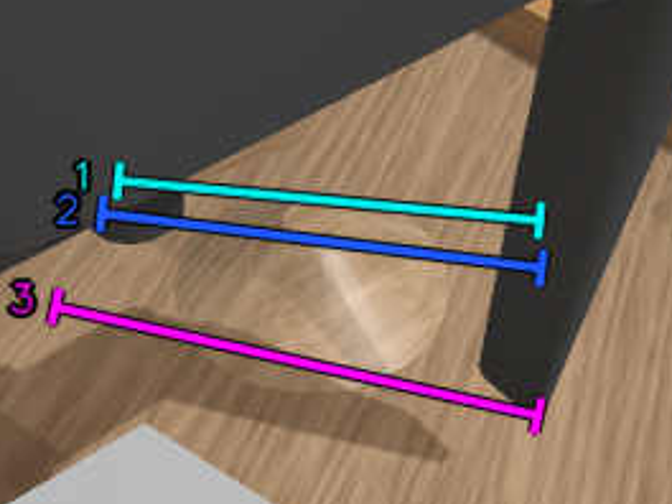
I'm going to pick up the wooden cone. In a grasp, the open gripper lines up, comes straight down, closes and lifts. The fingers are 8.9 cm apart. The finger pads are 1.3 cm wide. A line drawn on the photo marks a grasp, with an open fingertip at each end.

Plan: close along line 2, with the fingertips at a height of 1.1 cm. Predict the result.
It slips out of the fingers as they lift.
